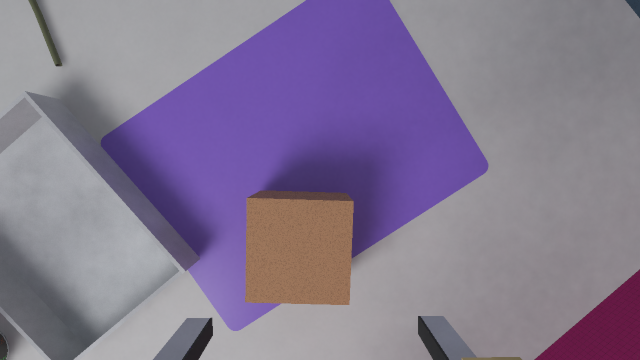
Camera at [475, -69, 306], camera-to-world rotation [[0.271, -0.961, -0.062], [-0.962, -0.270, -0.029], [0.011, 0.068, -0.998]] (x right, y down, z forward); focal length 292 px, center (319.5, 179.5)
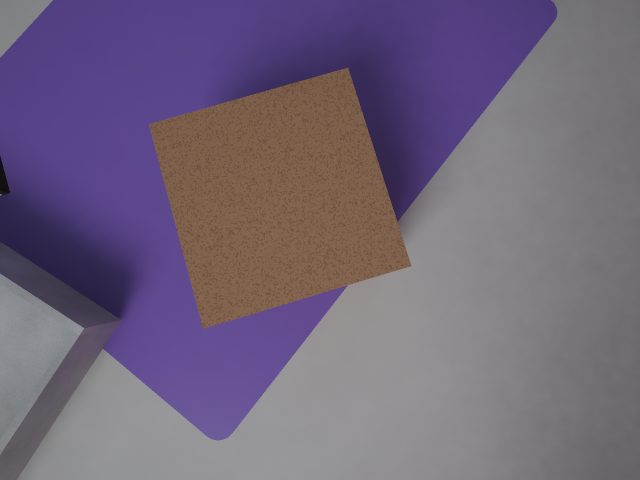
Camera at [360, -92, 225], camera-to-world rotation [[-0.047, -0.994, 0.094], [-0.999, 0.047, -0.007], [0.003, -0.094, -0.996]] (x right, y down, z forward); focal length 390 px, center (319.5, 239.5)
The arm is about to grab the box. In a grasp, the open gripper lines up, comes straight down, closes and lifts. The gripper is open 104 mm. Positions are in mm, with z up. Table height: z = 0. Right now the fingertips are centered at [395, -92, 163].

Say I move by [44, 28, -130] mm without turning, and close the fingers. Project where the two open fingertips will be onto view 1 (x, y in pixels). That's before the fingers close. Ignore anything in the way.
[244, 196] and [355, 195]

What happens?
It's held firmly, and lifts cleanly.

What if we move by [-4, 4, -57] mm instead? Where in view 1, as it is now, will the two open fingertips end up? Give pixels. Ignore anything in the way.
[234, 284] and [383, 283]

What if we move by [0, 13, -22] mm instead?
[204, 299] and [383, 297]

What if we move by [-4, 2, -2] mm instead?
[209, 331] and [411, 329]

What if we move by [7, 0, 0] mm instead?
[216, 313] and [421, 311]
